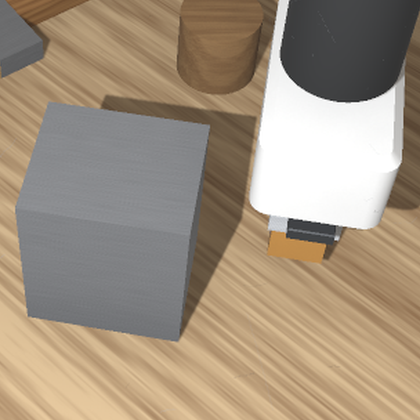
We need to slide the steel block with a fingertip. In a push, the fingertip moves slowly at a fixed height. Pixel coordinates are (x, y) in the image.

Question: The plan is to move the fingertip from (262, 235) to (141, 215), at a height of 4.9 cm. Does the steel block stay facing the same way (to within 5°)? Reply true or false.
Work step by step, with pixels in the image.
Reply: In the image, it goes mostly left.
The center of mass is at (115, 224). Projected to the push's height, it's at (115, 211).
The push's line passes through the center of mass.
Pushing left, through the center of mass, slides it with almost no turn.
Answer: true
